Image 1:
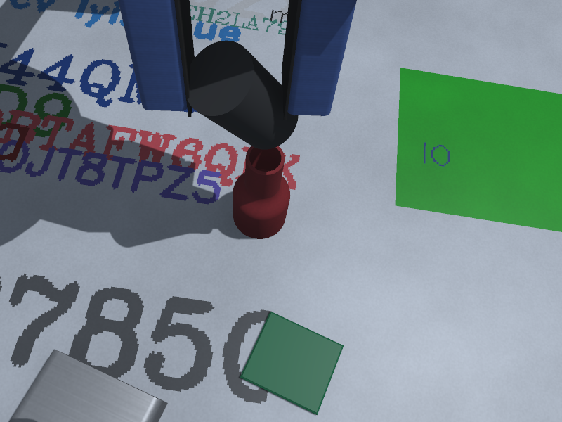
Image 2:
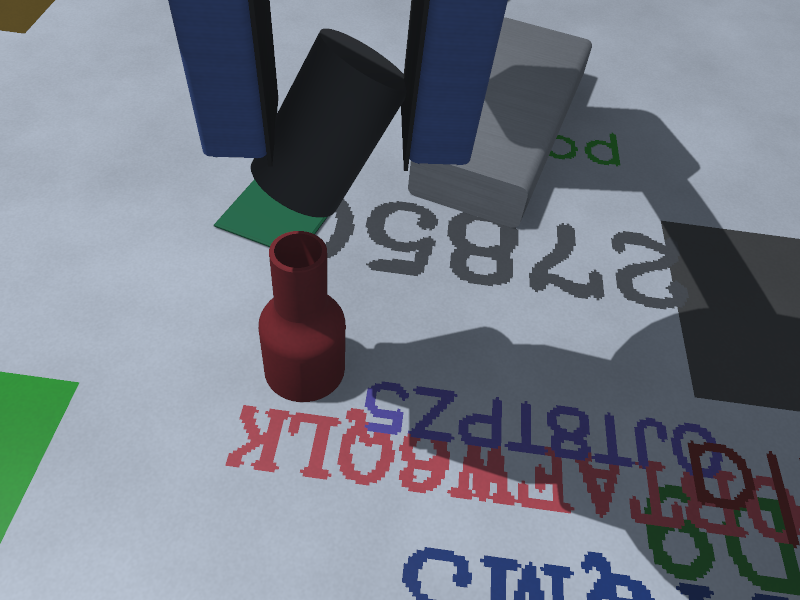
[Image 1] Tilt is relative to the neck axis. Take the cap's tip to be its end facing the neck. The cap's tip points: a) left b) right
b
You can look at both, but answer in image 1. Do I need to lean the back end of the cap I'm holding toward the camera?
No.
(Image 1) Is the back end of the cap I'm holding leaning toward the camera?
Yes.
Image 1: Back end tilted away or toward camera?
toward
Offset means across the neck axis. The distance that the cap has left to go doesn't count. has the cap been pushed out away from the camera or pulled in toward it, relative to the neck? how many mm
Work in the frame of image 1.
pushed out away from the camera, 1 mm
